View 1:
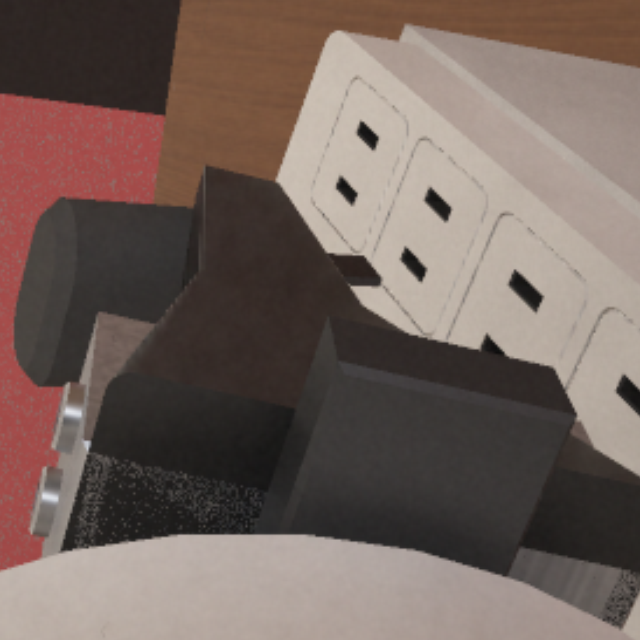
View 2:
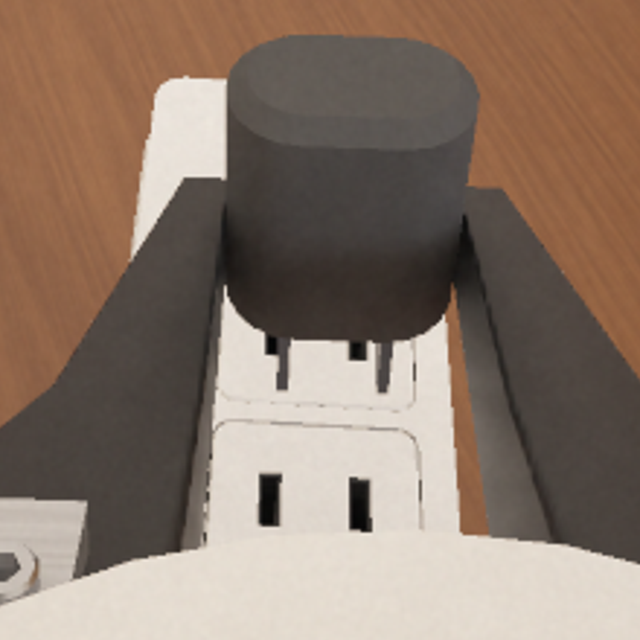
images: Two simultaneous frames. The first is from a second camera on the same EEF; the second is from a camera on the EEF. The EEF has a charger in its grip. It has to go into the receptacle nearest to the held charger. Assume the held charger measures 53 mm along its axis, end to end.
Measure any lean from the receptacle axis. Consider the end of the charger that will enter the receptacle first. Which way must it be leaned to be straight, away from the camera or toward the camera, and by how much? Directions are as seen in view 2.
Away from the camera, 1.7°

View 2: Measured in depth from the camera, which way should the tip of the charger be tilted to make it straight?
Away from the camera

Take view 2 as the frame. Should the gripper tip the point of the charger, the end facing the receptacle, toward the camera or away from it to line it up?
Away from it

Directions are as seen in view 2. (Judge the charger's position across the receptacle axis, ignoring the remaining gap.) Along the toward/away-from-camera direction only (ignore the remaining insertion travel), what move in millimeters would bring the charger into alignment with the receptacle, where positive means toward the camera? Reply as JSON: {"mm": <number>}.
{"mm": 2.2}

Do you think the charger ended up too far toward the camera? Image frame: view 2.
No

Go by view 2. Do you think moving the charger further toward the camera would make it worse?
No

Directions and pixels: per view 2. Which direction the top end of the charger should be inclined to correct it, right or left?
It should be inclined to the right.

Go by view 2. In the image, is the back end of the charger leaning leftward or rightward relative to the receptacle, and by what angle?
Leftward, 2.8°
